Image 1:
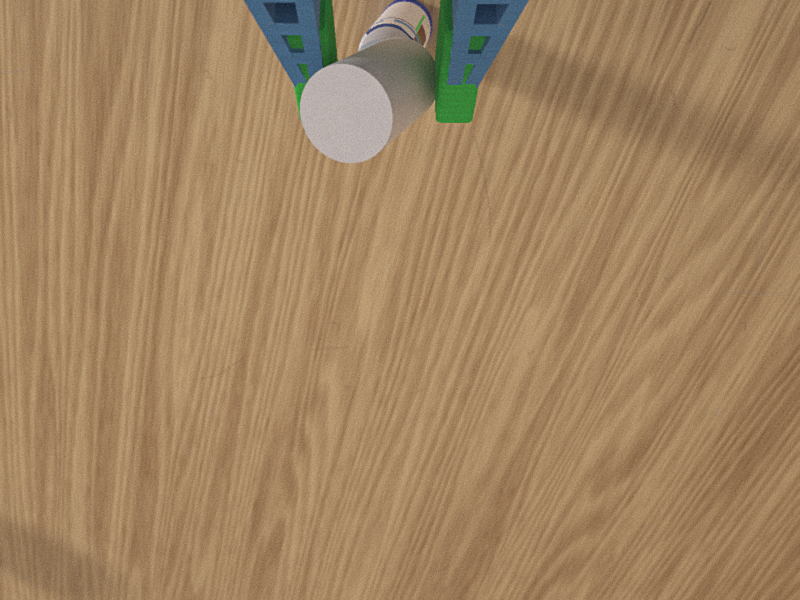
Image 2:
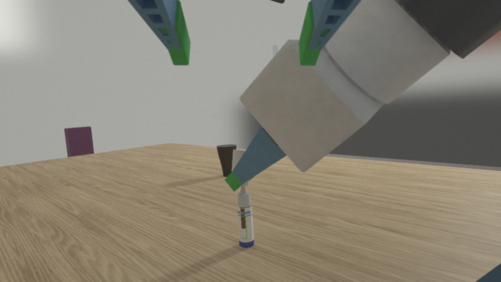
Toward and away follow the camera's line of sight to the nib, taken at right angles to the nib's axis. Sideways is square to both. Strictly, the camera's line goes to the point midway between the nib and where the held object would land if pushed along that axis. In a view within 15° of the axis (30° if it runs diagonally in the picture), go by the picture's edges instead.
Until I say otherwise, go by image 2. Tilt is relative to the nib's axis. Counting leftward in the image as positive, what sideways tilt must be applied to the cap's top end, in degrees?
7°

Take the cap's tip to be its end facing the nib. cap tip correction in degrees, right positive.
7

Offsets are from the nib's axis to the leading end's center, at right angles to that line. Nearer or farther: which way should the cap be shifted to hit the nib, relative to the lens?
Farther

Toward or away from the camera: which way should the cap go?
Away from the camera

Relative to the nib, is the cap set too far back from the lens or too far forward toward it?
Too far forward toward the lens, 4.4 mm.

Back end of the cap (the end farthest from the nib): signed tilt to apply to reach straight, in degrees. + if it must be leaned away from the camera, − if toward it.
-7°

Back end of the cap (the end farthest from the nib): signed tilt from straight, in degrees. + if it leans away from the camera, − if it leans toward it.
7°

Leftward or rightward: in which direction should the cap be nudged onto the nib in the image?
Rightward
